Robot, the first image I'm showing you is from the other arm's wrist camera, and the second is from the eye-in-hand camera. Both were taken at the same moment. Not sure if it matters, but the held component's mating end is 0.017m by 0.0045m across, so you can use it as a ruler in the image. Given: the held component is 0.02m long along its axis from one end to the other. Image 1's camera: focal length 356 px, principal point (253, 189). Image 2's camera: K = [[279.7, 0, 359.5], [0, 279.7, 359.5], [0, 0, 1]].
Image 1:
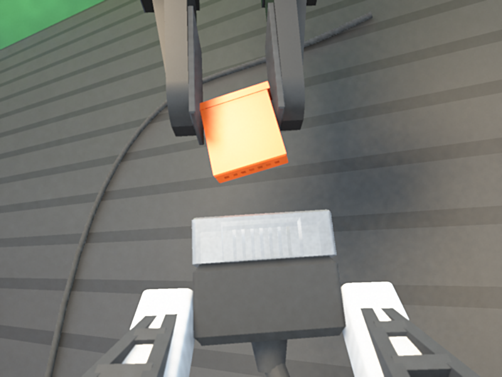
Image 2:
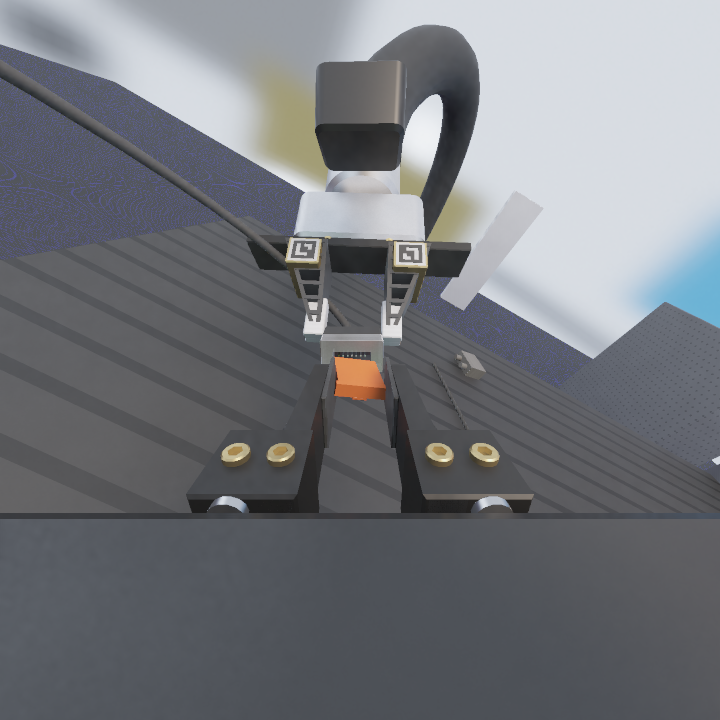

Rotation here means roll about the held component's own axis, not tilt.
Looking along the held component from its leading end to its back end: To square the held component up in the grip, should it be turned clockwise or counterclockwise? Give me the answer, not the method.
Clockwise

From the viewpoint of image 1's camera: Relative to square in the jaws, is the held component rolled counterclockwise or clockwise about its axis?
Counterclockwise

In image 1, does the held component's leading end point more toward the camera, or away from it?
Toward

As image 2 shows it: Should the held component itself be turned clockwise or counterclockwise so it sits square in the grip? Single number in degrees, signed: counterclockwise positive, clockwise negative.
12
